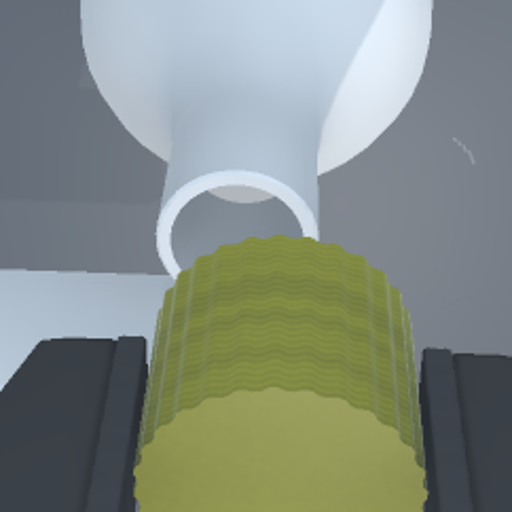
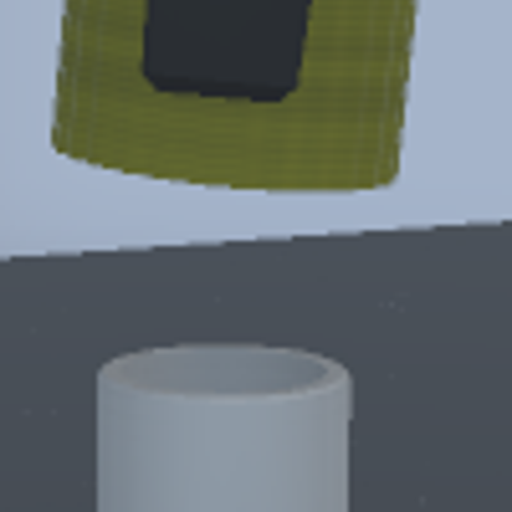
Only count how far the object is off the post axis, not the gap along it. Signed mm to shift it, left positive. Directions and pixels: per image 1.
4.4 mm

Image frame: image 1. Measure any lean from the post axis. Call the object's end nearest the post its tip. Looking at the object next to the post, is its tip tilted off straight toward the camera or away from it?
Its tip is tilted off toward the camera.

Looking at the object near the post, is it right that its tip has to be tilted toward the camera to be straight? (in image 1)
No
